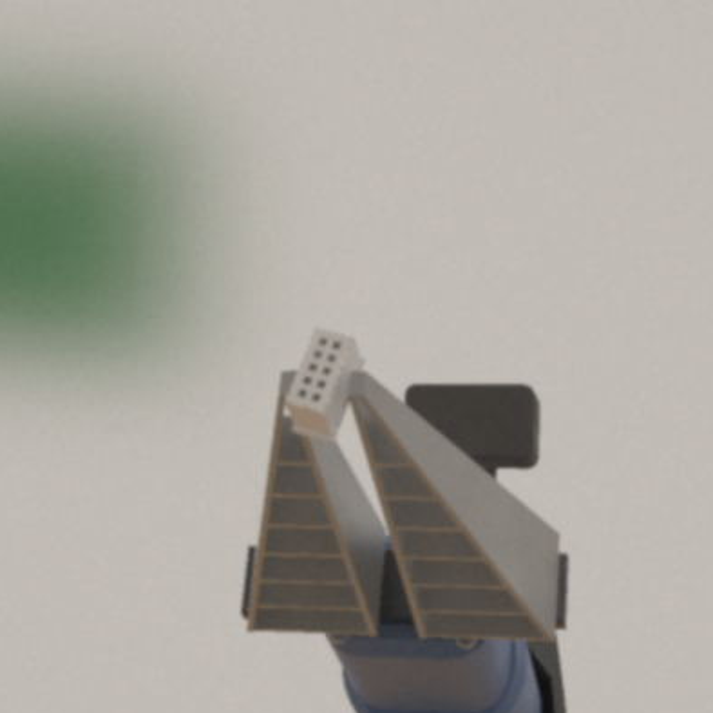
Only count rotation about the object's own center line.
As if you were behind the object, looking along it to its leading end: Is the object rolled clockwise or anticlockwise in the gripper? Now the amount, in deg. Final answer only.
15° anticlockwise
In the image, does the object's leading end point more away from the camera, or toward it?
Toward
